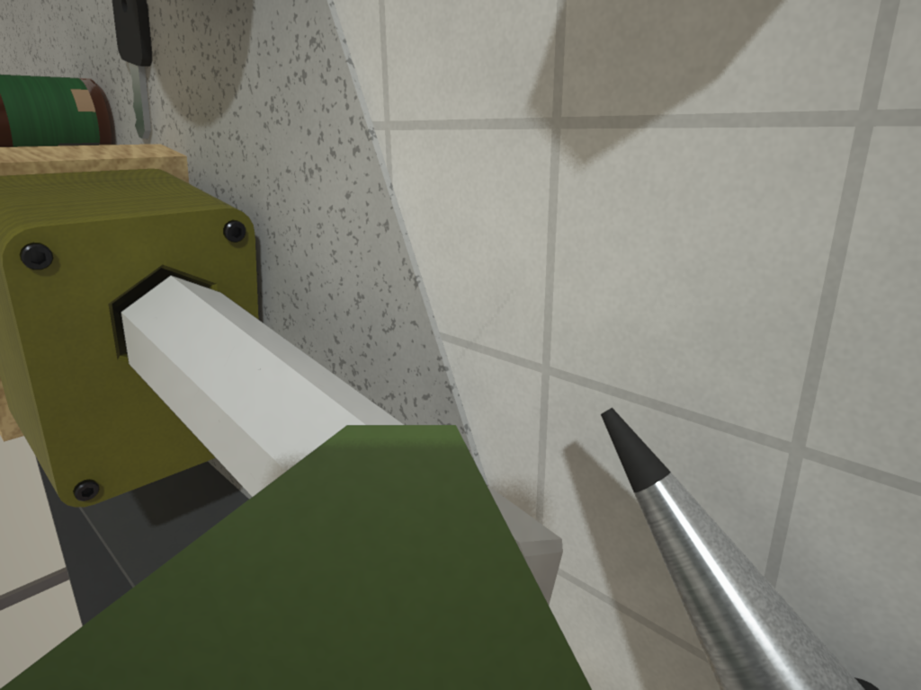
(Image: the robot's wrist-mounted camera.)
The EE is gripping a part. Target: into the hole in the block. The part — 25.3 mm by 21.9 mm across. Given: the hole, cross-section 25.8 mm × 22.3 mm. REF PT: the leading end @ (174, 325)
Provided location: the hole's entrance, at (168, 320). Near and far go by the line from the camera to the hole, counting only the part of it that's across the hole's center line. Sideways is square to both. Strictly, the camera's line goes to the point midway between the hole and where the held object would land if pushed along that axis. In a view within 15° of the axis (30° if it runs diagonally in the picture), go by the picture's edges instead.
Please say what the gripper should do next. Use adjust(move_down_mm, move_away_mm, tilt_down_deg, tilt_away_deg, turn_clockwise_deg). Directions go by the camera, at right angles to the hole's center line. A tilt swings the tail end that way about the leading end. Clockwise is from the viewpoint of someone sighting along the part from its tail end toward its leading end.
adjust(0.0, 0.0, 0, 0, 0)
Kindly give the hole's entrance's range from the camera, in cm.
15.6 cm
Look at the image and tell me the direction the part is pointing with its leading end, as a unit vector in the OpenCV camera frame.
[-0.71, -0.39, 0.59]
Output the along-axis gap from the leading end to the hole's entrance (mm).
2.9 mm
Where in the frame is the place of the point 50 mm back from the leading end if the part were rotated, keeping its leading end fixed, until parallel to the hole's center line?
(290, 426)
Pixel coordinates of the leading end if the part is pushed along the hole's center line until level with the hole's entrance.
(169, 320)
